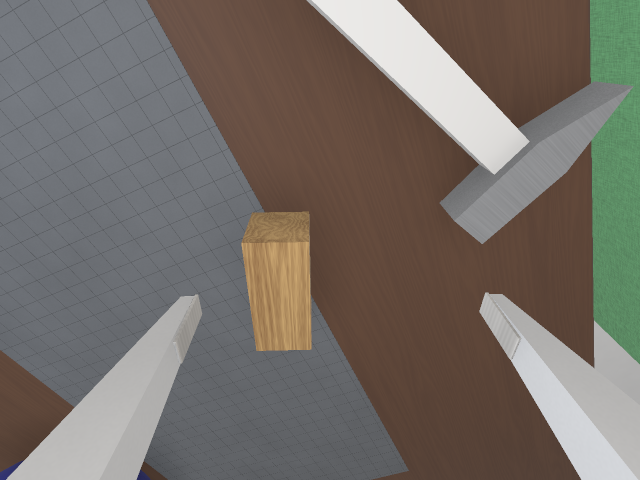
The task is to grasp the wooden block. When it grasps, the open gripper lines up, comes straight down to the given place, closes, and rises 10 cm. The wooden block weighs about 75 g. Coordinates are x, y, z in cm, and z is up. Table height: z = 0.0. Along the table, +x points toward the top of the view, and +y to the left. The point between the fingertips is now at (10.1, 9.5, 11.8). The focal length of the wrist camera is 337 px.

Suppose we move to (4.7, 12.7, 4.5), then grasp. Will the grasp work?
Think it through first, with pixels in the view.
Open fingertips: (196, 292) and (351, 291)
Their height above the table: 4.5 cm
Way in: clear.
Between the pads: nothing. They close 0.5 cm short of it.
Answer: No.
